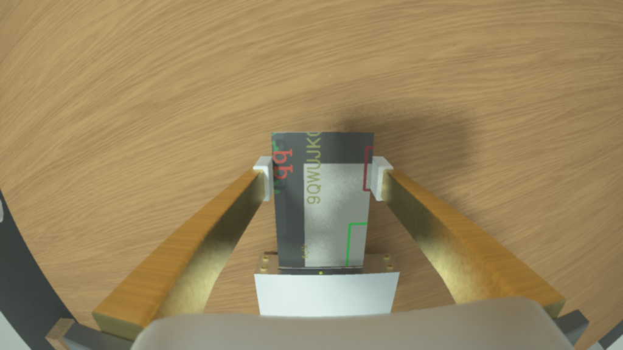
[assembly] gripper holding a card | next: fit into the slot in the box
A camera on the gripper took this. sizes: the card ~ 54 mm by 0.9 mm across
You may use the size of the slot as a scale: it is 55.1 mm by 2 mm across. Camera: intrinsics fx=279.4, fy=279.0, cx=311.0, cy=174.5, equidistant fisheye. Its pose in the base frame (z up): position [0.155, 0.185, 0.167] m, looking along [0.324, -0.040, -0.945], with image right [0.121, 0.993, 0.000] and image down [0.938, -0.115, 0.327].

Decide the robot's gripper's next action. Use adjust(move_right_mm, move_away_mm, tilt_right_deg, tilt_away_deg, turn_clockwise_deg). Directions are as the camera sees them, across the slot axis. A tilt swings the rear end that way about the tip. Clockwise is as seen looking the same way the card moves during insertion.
adjust(-0.1, 0.0, 0, 0, 0)
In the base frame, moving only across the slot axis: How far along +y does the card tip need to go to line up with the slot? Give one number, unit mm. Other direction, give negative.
-0.1
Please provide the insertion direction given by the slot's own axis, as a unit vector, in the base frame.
[0.99, -0.12, 0.00]
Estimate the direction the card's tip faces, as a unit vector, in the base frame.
[0.99, -0.12, 0.00]
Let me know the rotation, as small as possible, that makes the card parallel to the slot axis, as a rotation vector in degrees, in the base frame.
[0, 0, 0]
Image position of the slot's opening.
x=320, y=269
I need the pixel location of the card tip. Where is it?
x=320, y=266
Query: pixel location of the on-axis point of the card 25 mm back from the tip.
x=321, y=233
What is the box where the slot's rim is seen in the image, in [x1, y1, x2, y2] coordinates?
[278, 267, 362, 269]
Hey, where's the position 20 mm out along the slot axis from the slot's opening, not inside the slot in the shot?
x=321, y=243
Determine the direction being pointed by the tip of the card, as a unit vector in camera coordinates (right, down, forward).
[0.00, 0.94, 0.33]
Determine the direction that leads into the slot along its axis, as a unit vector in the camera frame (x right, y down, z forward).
[0.00, 0.95, 0.33]
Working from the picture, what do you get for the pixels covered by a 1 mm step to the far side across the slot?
0.9
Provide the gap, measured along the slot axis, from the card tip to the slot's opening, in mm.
2.0
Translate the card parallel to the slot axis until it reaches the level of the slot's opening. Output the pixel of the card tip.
x=320, y=269
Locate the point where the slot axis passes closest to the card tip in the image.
x=320, y=266
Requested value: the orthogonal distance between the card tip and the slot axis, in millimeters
0.1
